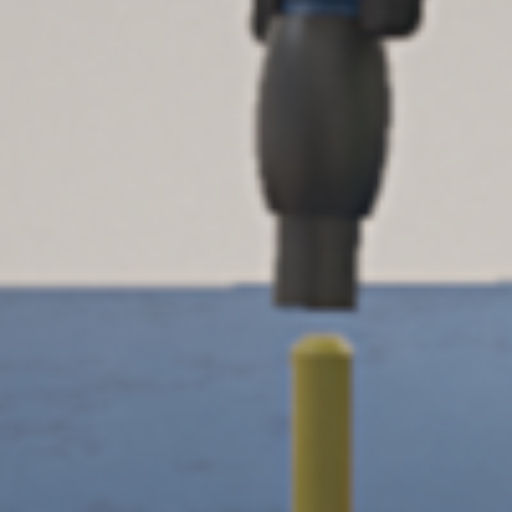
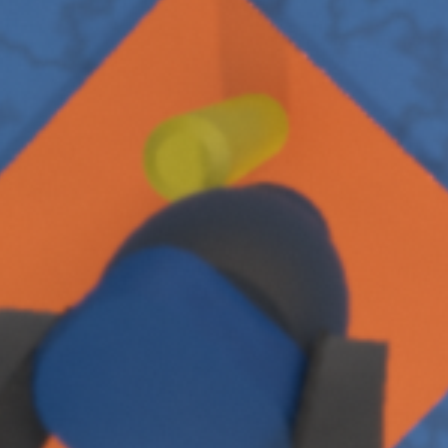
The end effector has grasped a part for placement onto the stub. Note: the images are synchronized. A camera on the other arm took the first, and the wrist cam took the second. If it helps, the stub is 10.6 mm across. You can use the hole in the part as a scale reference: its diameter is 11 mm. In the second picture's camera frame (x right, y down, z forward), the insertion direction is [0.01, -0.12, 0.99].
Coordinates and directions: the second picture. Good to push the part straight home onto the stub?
Not yet. Swing the part's rear end 3.9° toward the top of the picture, pivoting on its leading end. Move the part 10 mm to the left and 10 mm toward the top of the picture. Then guide it straight on.
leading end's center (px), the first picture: (314, 308)
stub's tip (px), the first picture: (322, 337)
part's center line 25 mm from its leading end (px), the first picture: (321, 163)
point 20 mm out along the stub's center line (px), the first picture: (322, 215)
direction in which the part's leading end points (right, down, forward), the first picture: [-0.06, 0.99, 0.14]
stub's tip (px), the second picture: (183, 161)
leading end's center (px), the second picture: (267, 247)
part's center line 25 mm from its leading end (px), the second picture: (234, 300)
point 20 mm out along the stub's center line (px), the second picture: (148, 178)
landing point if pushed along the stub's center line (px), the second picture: (270, 243)
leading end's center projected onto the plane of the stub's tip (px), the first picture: (314, 327)

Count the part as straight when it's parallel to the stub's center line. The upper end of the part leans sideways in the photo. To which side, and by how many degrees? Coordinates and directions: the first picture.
Right, 2.6°

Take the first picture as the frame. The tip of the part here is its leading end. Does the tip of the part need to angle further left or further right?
Further right
